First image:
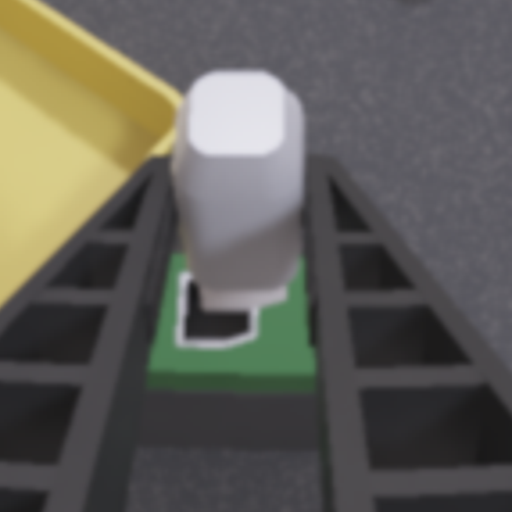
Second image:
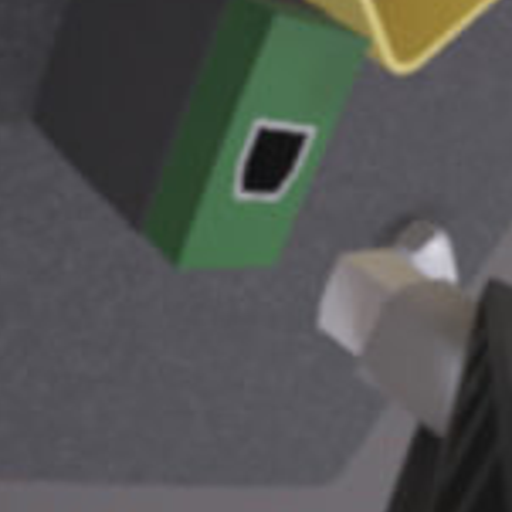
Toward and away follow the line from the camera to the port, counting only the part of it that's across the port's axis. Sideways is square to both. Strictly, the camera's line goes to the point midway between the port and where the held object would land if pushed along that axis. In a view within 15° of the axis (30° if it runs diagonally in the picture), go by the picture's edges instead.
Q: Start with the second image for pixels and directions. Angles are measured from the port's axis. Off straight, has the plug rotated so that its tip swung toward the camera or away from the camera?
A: Toward the camera
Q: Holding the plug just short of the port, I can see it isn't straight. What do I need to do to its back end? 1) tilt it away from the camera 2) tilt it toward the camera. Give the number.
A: 2
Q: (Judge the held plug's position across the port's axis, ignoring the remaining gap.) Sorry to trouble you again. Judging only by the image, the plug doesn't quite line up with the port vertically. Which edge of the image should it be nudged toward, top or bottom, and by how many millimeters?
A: Top, 8.5 mm
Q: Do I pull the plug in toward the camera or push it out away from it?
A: Push it out away from the camera, 3.0 mm.
